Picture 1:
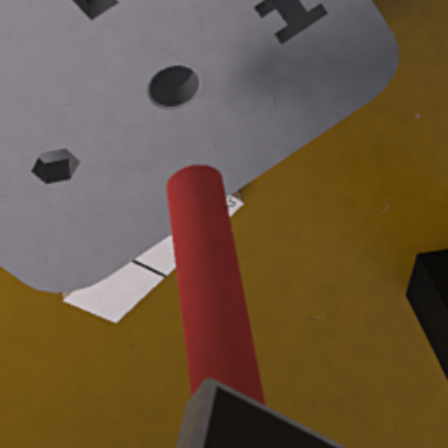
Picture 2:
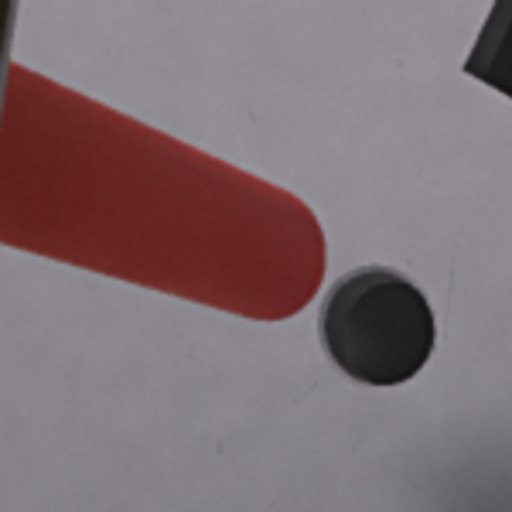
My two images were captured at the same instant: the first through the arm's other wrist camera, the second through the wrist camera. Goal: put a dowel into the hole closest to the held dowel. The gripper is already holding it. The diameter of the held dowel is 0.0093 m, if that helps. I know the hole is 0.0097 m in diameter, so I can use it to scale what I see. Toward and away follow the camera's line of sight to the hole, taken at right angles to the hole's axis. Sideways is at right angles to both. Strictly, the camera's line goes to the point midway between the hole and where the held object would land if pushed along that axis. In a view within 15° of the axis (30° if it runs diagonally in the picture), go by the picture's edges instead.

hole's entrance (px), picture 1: (174, 87)
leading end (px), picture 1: (194, 181)
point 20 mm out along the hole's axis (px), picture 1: (193, 153)
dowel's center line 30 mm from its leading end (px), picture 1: (219, 341)
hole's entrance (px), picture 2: (378, 328)
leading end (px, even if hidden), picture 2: (269, 255)
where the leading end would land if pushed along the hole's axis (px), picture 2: (377, 309)
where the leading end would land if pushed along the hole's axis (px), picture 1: (167, 85)
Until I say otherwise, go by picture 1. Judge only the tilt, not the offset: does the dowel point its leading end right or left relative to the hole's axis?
right
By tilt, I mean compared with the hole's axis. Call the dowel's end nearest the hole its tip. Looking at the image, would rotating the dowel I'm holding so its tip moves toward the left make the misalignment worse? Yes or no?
No
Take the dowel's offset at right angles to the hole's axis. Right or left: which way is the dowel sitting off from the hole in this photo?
left
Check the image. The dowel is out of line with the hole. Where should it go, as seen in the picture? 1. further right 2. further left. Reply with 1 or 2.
1
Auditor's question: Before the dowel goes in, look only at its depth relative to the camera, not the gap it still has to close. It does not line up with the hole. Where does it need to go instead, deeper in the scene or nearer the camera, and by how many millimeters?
Deeper in the scene, 1.0 mm
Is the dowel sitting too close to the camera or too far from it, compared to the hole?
Too close
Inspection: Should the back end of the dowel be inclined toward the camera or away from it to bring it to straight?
The back end should be inclined 5° toward the camera.
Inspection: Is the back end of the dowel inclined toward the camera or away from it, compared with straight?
The back end is inclined 5° away from the camera.
